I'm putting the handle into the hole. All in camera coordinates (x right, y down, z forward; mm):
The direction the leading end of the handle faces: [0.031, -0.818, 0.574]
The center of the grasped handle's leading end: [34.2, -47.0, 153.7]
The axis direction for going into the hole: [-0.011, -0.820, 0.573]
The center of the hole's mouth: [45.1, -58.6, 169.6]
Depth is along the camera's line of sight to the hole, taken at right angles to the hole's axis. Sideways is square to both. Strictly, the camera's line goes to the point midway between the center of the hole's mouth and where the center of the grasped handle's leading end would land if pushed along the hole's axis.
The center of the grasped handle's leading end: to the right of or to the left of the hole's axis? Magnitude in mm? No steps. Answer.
7.9 mm left

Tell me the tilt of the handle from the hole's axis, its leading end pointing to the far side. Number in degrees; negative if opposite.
1.0

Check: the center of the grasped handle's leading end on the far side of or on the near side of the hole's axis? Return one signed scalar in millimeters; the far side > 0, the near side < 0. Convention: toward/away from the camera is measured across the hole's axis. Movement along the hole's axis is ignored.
-10.1

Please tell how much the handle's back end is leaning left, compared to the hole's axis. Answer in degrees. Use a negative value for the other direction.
2.2
